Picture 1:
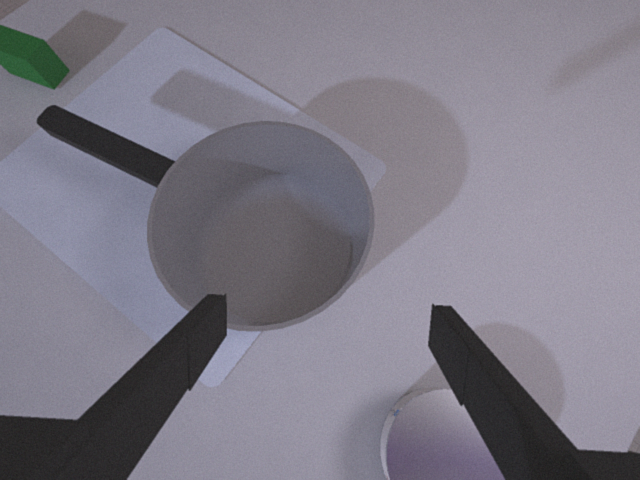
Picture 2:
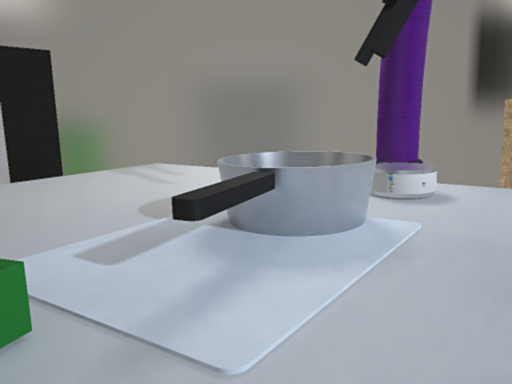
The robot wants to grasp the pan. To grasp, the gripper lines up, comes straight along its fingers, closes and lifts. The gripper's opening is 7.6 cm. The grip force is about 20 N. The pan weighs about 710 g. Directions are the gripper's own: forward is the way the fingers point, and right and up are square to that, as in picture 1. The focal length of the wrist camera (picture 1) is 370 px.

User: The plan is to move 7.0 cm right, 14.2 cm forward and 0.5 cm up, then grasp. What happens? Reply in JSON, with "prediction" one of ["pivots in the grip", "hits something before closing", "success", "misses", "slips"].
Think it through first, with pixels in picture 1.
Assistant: Open fingertips: [374, 241] and [477, 245]
Their height above the table: 4.6 cm
Way in: a finger hits the pan at [366, 255].
Answer: {"prediction": "hits something before closing"}
